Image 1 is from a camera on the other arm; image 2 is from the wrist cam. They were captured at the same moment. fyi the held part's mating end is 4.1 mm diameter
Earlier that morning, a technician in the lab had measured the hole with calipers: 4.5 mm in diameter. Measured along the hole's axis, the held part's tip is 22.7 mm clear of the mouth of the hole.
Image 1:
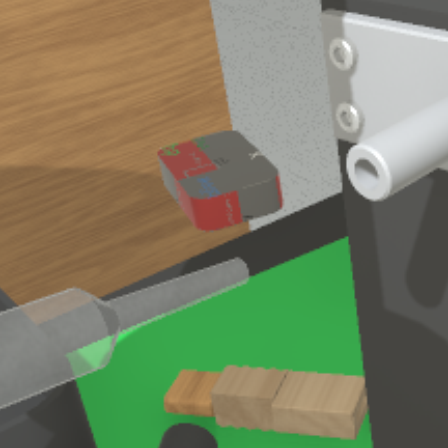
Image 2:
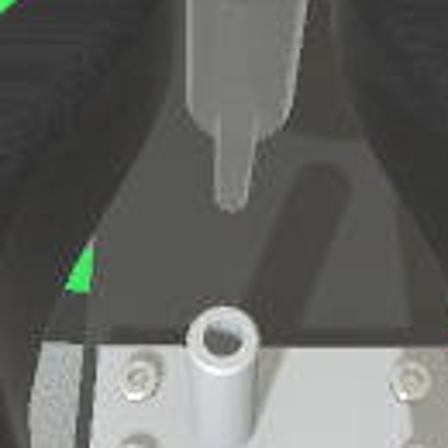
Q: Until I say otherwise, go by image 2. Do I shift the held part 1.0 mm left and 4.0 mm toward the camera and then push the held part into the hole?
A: Not yet. Swing the held part's rear end 8° away from the camera, pivoting on its tip. Then make that move, and guide it straight in.
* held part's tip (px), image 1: (241, 270)
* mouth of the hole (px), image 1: (366, 174)
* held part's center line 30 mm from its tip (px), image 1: (23, 352)
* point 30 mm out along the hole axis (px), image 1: (194, 270)
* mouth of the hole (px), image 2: (223, 337)
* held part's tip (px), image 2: (231, 197)
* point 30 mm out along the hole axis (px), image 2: (221, 191)
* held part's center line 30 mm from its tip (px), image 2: (242, 49)
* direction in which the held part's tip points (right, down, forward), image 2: [-0.05, 0.60, 0.80]
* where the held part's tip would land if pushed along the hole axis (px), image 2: (231, 305)
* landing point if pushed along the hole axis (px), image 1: (364, 199)
